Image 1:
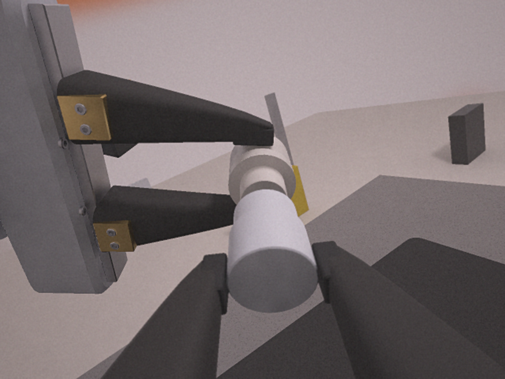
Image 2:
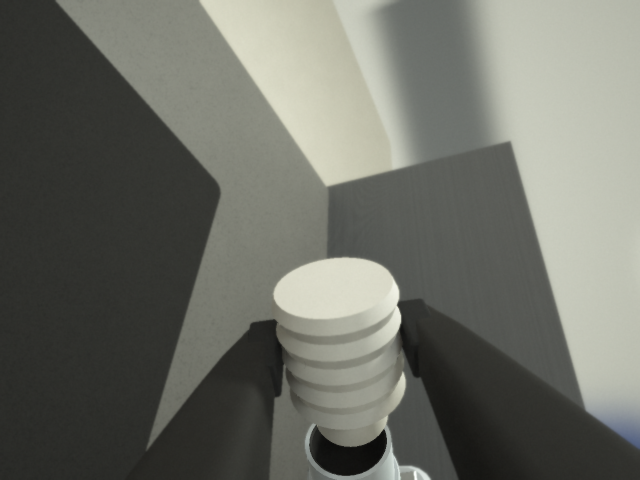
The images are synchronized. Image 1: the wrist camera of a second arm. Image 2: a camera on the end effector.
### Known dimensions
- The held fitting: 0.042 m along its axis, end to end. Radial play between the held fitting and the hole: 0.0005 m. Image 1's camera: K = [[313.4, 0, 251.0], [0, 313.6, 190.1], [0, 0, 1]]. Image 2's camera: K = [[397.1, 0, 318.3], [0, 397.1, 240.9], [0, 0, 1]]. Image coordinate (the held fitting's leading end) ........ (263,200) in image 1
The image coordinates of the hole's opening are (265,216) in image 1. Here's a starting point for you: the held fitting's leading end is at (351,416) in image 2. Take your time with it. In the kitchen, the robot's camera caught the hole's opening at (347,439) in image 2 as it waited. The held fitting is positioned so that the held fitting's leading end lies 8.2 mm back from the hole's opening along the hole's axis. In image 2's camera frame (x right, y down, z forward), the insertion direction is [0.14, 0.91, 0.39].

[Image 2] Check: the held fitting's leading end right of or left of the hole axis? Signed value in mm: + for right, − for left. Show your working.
Tip at (351,416), hole at (347,439)
Gap along the axis ≈ 8.2 mm
Pushed straight in, it lands at (354,438)
Its miss has a component of 7.3 px right
Scale that way ≈ 3.55 px/mm
Offset = 7.3 / 3.55 = 2.1 mm
Answer: +2.1
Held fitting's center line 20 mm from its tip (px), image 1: (261,177)
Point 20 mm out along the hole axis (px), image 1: (262,190)
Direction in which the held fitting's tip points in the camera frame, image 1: [0.03, 0.50, -0.86]
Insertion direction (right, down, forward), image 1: [0.03, 0.50, -0.86]
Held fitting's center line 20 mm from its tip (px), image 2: (343,358)
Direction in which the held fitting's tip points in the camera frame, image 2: [0.14, 0.91, 0.39]
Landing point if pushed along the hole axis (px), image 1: (265,212)

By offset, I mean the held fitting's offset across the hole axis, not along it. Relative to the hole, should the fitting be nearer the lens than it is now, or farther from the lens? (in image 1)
Farther

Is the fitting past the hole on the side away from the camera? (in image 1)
No
